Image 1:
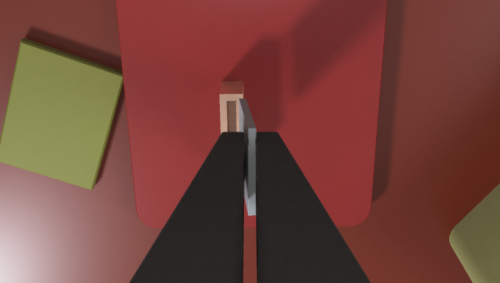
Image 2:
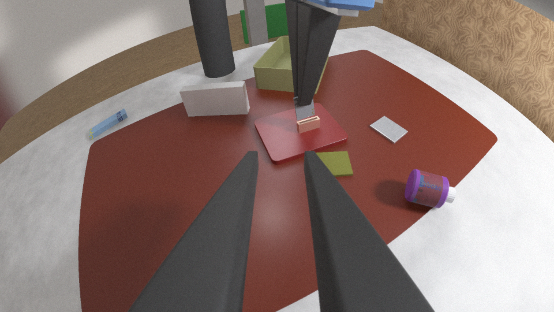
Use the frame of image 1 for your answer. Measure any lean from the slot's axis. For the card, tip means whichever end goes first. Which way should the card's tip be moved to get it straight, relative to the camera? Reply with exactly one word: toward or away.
toward
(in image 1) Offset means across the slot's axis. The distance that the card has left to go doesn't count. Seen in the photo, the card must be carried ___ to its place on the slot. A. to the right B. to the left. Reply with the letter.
B
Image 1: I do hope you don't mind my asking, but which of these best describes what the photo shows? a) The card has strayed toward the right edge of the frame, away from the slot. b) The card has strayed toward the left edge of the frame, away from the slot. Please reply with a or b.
a
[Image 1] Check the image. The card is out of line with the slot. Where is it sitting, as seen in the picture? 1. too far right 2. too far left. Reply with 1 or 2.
1
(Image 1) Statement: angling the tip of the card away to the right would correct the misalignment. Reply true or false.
true
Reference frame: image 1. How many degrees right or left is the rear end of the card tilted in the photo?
5° right.
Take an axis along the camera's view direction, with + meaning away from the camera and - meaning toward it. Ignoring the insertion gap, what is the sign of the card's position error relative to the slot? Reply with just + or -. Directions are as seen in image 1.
-
